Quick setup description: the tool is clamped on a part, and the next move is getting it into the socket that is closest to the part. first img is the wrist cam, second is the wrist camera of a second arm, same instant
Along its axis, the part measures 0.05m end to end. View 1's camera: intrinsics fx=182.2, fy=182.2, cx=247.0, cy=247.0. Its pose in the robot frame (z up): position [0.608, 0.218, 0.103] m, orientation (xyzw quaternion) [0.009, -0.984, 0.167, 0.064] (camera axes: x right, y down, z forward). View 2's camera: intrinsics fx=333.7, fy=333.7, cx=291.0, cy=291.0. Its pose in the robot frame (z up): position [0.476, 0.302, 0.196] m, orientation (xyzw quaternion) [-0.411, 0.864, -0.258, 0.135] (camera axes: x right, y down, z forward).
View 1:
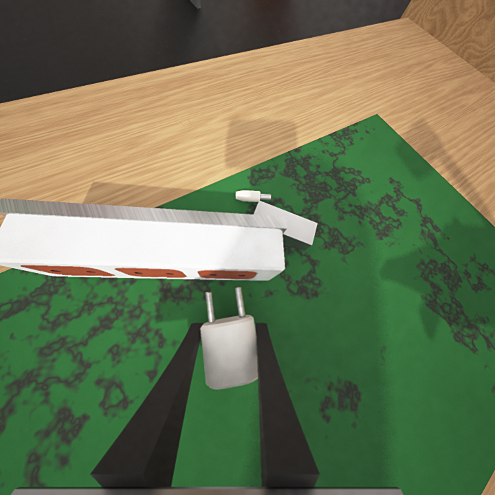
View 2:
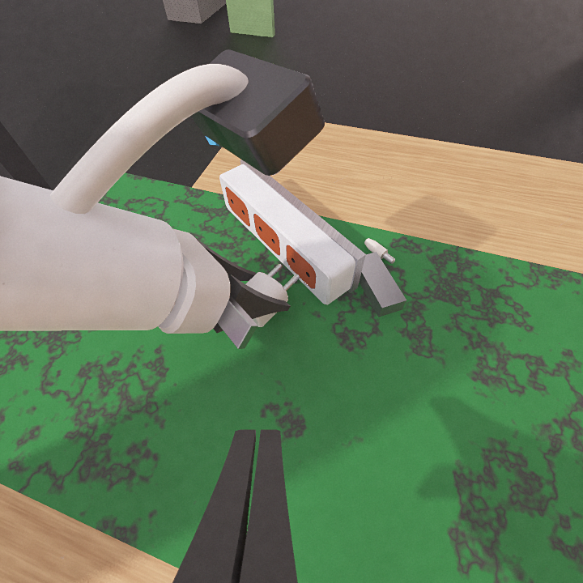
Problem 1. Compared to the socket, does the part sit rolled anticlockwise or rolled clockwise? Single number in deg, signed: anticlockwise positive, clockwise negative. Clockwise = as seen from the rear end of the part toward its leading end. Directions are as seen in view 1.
7
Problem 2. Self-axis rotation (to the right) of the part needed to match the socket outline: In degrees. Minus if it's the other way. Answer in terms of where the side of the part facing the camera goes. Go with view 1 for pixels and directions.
7
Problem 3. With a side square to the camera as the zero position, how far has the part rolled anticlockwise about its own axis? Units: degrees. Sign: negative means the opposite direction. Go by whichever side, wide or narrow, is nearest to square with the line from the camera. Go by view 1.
7
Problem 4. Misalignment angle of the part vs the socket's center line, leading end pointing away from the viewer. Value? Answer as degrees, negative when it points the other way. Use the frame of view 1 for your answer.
-4
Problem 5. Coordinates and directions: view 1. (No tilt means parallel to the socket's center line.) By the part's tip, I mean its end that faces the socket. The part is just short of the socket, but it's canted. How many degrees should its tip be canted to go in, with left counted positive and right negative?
-10°
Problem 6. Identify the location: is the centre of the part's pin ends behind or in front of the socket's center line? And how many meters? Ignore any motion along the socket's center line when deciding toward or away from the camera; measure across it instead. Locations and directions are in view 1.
in front, 0.001 m
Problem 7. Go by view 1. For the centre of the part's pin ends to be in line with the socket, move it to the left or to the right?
right
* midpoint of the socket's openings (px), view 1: (227, 275)
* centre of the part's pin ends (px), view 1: (223, 289)
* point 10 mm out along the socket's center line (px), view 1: (227, 290)
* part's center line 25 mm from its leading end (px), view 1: (228, 330)
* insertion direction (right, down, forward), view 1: [0.00, -0.94, 0.33]
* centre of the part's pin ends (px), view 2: (289, 270)
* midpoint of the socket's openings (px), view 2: (300, 267)
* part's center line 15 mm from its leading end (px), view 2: (276, 282)
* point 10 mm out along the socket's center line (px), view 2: (290, 273)
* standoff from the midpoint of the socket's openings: 0.010 m
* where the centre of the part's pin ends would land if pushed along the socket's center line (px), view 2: (298, 264)
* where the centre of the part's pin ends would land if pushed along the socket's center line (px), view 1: (223, 274)
